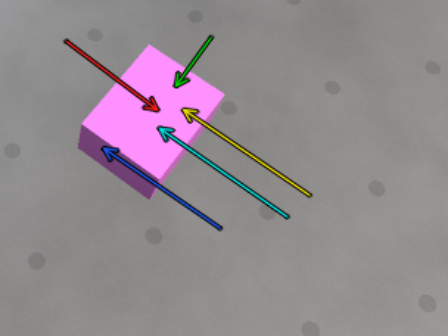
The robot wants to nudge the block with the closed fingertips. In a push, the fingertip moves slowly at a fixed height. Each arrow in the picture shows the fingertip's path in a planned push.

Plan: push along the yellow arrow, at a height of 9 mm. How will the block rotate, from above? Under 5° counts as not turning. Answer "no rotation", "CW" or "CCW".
CCW
